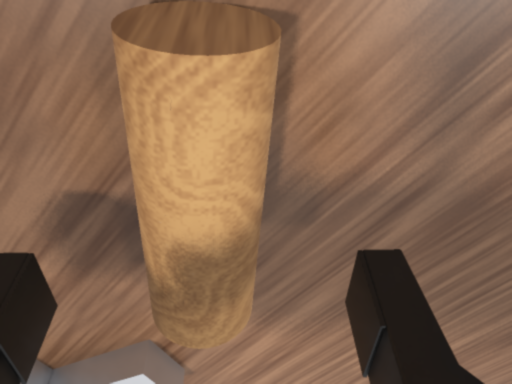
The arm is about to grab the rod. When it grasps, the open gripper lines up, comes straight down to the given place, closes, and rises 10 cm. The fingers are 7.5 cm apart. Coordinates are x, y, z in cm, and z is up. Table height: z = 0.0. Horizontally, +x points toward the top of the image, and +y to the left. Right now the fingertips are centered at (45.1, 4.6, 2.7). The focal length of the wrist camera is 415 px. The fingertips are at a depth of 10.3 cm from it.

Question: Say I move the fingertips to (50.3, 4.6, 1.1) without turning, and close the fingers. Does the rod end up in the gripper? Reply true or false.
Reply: true
